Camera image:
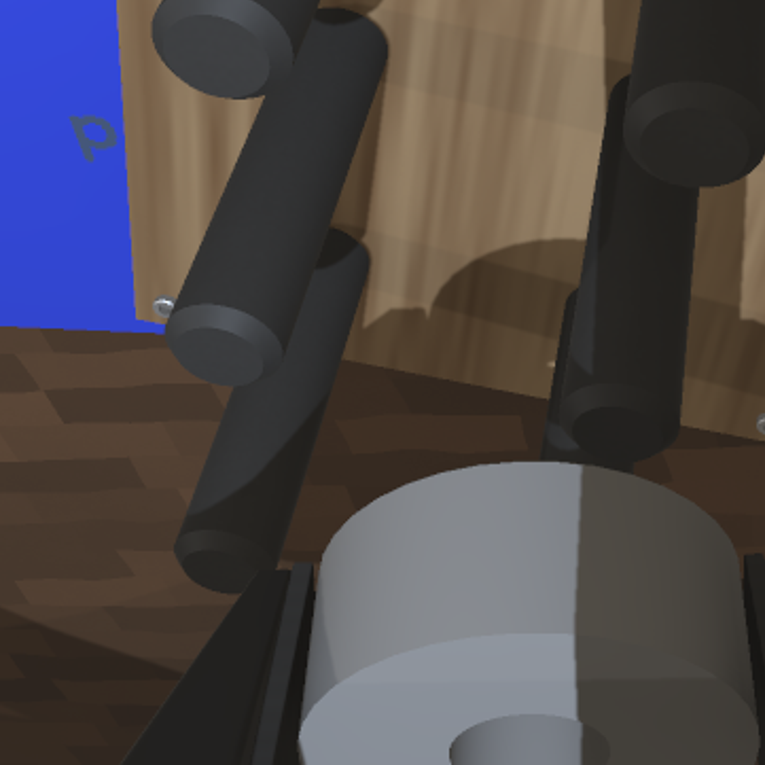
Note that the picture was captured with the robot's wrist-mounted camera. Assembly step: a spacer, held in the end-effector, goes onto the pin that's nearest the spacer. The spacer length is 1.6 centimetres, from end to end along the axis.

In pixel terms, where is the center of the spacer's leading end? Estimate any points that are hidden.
(530, 583)
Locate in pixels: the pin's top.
(617, 435)
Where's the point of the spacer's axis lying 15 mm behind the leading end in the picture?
(529, 744)
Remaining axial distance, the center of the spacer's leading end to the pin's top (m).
0.0180 m
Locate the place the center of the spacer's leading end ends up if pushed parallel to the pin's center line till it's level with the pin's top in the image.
(555, 424)
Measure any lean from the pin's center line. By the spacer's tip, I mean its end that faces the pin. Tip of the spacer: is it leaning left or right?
Left.
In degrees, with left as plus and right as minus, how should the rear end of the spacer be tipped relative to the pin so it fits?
+8°
